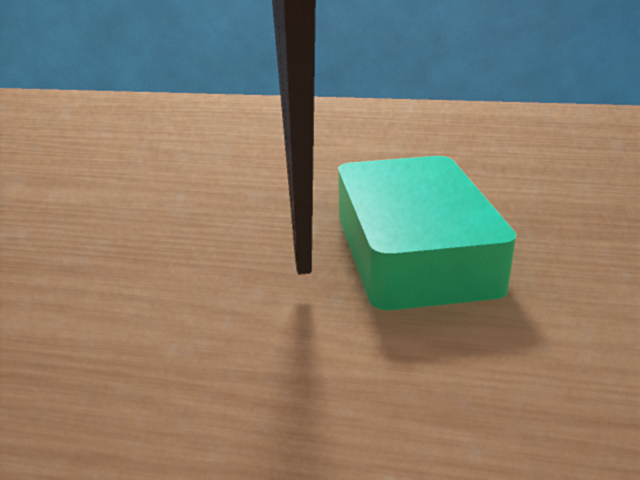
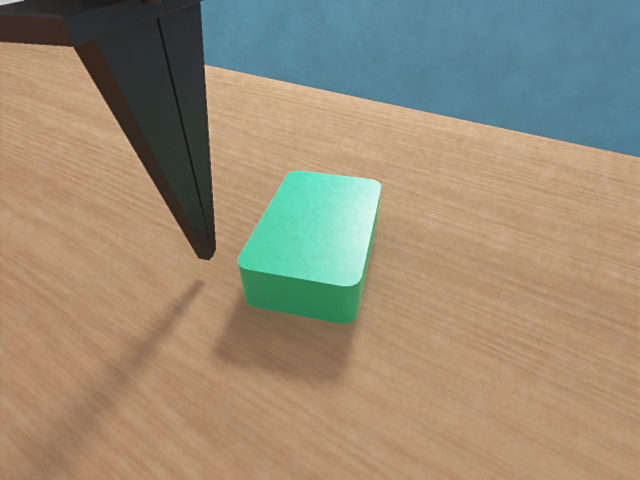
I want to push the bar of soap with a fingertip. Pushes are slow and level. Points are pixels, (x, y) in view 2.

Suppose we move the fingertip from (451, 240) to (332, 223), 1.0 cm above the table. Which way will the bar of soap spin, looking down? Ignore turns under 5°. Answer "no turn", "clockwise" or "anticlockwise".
anticlockwise
